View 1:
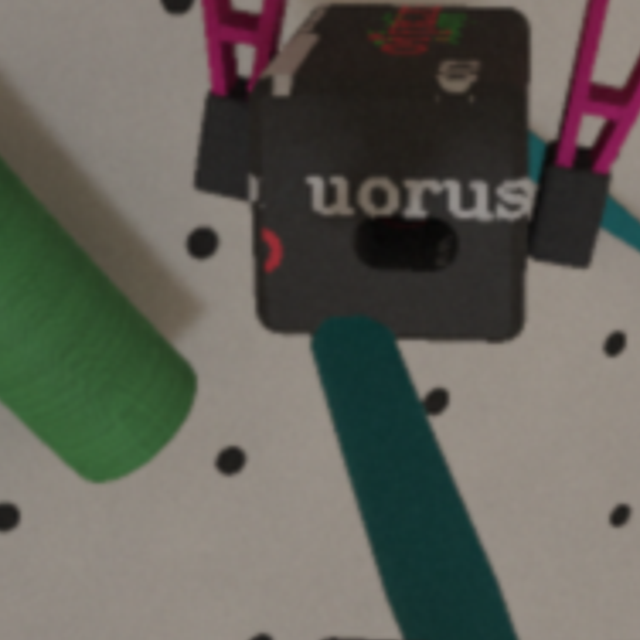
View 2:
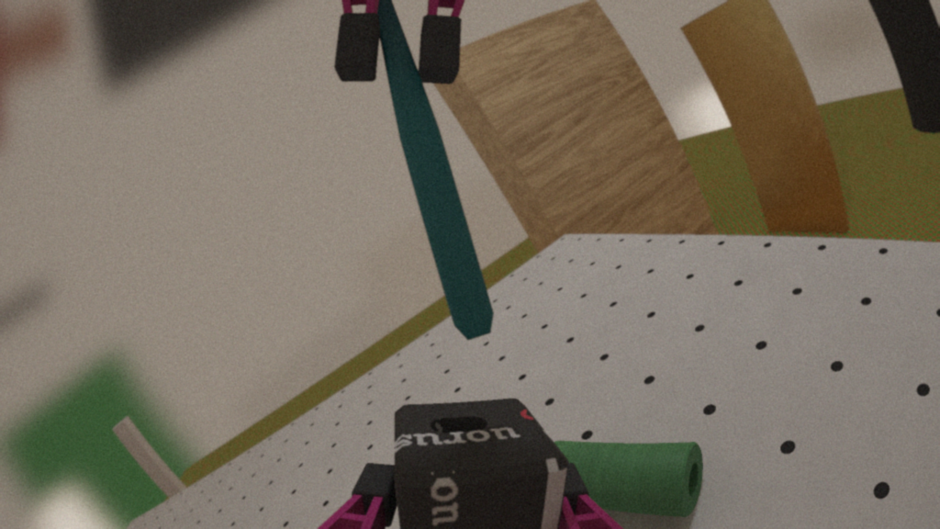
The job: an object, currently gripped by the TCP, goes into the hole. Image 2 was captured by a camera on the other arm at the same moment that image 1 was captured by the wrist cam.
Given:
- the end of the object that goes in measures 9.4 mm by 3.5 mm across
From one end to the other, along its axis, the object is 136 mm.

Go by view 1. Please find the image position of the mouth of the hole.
(405, 243)
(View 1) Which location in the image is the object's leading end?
(346, 324)
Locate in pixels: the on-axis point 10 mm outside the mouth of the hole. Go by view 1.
(398, 273)
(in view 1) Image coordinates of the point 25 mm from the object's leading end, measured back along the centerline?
(389, 445)
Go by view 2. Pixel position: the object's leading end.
(479, 335)
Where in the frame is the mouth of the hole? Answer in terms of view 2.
(459, 424)
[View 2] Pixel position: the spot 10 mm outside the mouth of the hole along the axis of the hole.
(459, 385)
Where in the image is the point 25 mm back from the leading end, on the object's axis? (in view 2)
(447, 228)
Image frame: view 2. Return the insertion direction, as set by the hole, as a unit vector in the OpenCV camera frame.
[-0.01, 1.00, 0.05]
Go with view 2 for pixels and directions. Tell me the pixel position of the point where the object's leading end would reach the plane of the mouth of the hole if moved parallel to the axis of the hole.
(477, 419)
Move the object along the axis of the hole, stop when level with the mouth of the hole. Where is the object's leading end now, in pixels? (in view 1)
(367, 256)
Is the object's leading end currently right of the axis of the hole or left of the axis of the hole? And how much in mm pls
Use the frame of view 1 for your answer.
4.1 mm left
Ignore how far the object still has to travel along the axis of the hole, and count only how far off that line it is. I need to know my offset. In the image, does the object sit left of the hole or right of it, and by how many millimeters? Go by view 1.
Left of it, 4.1 mm
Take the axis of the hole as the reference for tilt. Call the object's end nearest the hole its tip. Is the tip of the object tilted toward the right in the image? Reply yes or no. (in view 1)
no
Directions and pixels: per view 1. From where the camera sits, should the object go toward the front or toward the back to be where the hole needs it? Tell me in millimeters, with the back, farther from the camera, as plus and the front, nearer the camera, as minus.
-3.1 mm
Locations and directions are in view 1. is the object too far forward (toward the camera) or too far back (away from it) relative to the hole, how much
too far back, 3.1 mm
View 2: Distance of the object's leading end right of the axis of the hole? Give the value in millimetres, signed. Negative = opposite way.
4.4
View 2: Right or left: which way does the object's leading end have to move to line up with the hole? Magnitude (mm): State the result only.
4.4 mm left
